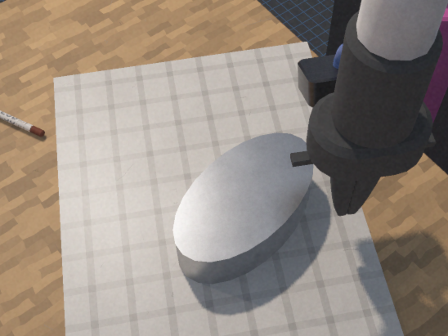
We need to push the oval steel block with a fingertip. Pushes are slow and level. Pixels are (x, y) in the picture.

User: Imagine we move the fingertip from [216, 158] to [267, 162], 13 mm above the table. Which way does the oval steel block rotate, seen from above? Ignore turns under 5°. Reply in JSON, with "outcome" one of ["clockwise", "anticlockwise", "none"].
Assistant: {"outcome": "clockwise"}

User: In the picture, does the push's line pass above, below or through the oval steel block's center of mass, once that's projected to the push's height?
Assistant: Above it

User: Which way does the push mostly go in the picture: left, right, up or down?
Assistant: right
